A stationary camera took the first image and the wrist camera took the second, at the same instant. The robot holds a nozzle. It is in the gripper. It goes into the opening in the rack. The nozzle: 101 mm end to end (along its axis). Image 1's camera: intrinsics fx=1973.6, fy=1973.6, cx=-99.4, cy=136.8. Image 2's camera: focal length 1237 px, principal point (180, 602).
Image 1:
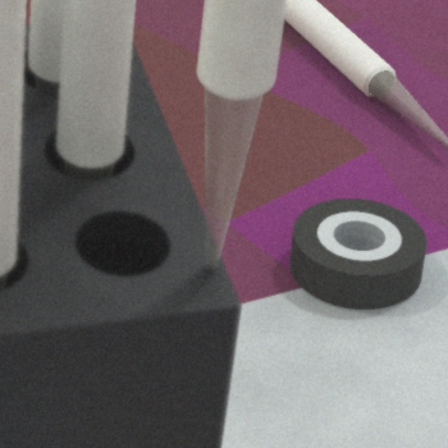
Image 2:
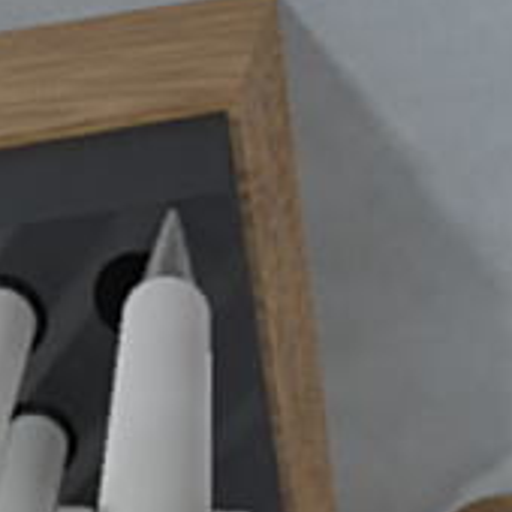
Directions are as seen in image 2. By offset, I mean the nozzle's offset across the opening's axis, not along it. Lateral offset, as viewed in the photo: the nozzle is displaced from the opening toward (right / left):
Right

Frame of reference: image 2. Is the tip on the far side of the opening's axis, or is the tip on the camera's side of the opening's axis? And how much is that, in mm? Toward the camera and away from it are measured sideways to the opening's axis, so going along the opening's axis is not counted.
camera's side, 13 mm

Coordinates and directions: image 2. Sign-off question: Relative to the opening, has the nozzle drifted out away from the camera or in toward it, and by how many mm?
In toward the camera, 13 mm
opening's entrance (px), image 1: (122, 243)
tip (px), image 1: (211, 265)
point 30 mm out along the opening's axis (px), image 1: (135, 89)
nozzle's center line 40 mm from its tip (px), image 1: (238, 55)
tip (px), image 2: (172, 215)
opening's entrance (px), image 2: (139, 296)
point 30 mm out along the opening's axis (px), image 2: (129, 385)
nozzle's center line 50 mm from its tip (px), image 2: (163, 365)
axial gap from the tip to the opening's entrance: 0 mm
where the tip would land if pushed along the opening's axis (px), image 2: (172, 214)
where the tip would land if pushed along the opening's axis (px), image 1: (211, 267)

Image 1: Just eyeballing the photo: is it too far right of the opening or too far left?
It's too far right.

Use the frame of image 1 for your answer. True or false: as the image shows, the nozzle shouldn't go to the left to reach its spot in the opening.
False
